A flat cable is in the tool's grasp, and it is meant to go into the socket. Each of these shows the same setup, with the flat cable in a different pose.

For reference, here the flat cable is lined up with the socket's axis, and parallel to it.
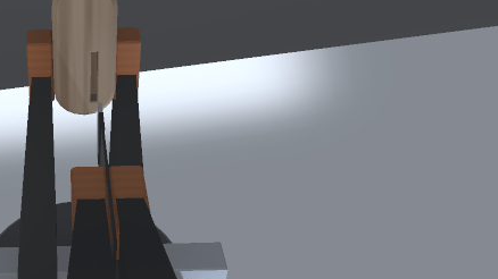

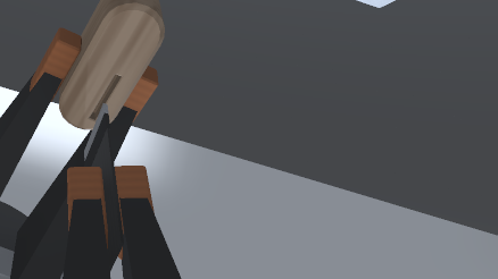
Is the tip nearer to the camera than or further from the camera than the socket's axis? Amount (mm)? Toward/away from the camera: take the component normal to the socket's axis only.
Nearer, 5.2 mm

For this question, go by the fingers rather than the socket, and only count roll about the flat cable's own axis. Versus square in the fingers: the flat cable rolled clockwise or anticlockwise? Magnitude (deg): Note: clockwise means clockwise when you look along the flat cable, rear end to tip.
Clockwise, 18°

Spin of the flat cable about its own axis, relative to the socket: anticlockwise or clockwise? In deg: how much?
Anticlockwise, 9°

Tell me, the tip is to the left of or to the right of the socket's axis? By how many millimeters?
Left, 2.6 mm

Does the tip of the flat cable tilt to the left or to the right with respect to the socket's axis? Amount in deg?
Left, 3°

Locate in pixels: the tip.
[95, 128]

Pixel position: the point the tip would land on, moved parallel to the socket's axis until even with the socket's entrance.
[95, 81]

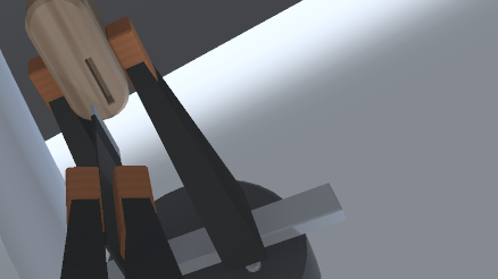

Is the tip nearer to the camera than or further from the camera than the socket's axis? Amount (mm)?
Nearer, 0.2 mm

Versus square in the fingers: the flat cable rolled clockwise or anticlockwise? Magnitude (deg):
Anticlockwise, 25°

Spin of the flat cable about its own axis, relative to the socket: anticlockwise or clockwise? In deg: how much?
0°

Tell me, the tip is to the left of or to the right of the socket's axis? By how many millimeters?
Left, 0.1 mm

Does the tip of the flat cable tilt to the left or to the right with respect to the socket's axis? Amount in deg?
0°

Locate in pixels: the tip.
[105, 128]

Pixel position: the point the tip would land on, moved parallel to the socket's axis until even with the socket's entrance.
[99, 81]

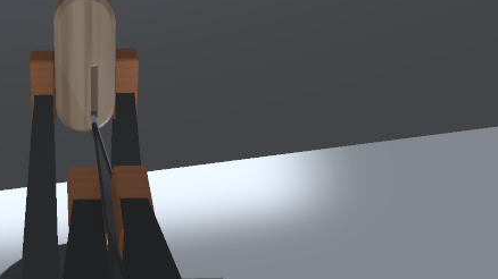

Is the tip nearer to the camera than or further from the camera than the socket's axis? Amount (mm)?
0.0 mm

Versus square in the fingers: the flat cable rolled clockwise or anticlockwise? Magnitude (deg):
Anticlockwise, 16°

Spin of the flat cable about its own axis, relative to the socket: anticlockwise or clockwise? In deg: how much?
Anticlockwise, 16°

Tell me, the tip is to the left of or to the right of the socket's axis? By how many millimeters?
0.0 mm

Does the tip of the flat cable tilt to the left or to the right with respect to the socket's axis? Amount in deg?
0°

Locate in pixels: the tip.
[101, 141]

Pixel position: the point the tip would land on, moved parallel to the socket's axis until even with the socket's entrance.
[94, 92]

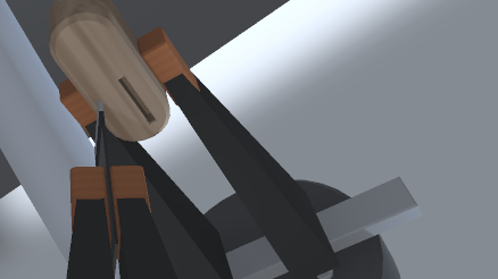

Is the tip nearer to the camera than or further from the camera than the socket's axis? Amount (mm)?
Further, 0.6 mm

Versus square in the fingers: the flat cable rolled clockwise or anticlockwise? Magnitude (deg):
Clockwise, 3°

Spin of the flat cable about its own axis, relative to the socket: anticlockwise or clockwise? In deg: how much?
Clockwise, 36°

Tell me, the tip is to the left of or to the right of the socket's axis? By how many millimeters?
Left, 10.0 mm

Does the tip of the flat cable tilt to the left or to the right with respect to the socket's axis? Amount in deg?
0°

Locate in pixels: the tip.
[98, 126]

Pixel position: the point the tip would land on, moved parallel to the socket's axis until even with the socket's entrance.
[96, 108]

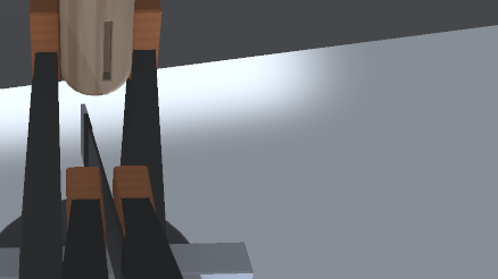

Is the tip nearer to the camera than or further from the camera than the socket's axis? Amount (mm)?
Further, 17.1 mm

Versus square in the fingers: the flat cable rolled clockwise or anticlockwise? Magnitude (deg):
0°

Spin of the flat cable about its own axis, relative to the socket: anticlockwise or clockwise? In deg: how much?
0°

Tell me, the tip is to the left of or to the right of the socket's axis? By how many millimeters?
Left, 7.5 mm

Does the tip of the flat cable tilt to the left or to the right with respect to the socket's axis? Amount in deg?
Left, 7°

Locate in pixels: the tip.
[82, 129]

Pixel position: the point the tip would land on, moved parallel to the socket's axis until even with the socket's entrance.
[82, 116]
